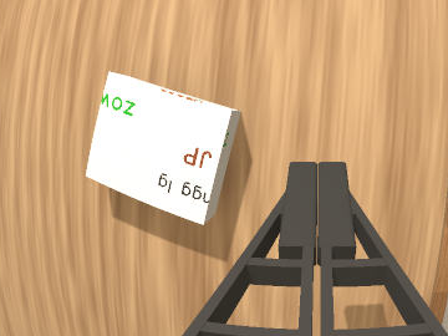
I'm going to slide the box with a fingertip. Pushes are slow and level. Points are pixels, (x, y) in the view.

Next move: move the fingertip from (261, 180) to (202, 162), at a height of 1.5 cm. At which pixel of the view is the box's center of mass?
(159, 145)

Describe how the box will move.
It slides along with almost no turn.
